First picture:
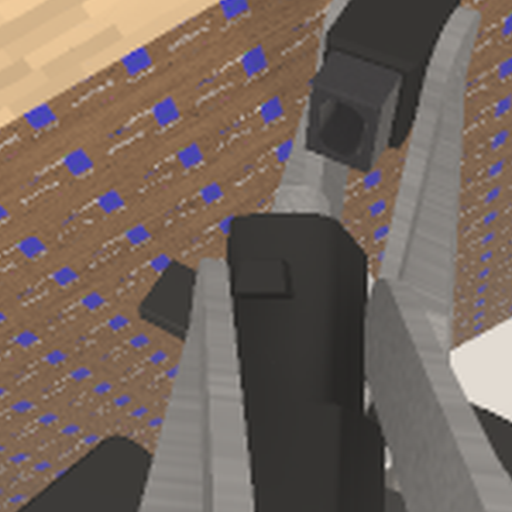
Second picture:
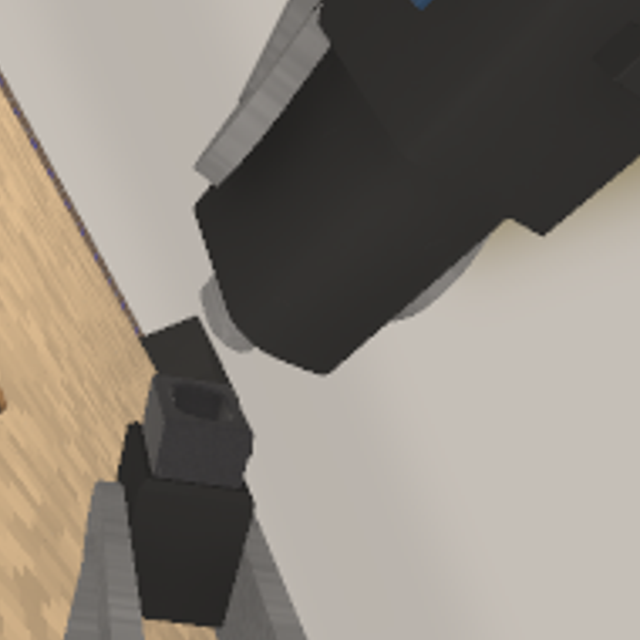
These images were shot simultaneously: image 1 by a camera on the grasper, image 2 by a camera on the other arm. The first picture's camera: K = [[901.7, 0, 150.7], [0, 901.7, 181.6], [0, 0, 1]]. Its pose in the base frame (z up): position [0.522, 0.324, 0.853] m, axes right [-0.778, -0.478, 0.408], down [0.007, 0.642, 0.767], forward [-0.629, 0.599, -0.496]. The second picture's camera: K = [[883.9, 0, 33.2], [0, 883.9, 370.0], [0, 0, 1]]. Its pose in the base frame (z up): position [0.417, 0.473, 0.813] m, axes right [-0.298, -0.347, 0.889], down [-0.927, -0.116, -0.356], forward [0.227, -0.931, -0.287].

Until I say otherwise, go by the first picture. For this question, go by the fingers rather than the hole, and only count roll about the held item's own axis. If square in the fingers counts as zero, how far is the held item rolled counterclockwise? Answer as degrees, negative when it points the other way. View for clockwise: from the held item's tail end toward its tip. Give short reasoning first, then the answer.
Across its tip, its midline runs from (282, 197) to (325, 195)
Square in the fingers, that would run from (281, 194) to (325, 199)
So it's rolled about 28° counterclockwise
Answer: 28
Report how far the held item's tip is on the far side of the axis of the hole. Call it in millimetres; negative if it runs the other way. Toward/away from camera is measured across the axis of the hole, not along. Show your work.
The first picture: tip at (303, 196), hole at (339, 130)
The second picture: tip at (225, 319), hole at (200, 400)
Let g be the gap along the axis, d the offset away from the first picture's camera, and s the offset to the right in the first picture
s ≈ 0.6 mm
In the first picture it looks 9.2 mm out along the axis: 0.77 g + 0.63 d = 9.2
In the second picture it looks 8.6 mm out along the axis: 0.93 g - 0.36 d - 0.02 s = 8.6
Solving: g = 10.1 mm, d = 2.2 mm
Answer: 2.2
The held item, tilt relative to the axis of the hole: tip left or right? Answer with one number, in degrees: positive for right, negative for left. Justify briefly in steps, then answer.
Tip at (303, 196)
30 mm back along its center line: (291, 446)
If it were straight, that would be at (179, 390)
The difference has a component of 129.1 px right
At about 9.23 px/mm, that's 129.1 / 9.23 = 14.0 mm
Its tail end leans asin(14.0 / 30) = 28° that way, so its tip points left
Answer: -28
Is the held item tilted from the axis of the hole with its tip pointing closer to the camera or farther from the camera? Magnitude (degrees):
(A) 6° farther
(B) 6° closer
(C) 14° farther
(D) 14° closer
D
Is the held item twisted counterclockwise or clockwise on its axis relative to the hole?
counterclockwise
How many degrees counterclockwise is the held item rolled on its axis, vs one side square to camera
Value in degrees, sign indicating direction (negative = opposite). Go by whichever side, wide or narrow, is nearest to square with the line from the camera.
17
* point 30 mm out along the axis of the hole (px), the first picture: (225, 308)
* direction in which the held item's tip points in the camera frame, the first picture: [0.10, -0.94, 0.32]
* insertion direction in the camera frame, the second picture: [-0.14, 0.92, 0.36]
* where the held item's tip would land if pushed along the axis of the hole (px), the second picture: (204, 409)
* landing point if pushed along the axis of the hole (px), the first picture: (337, 142)
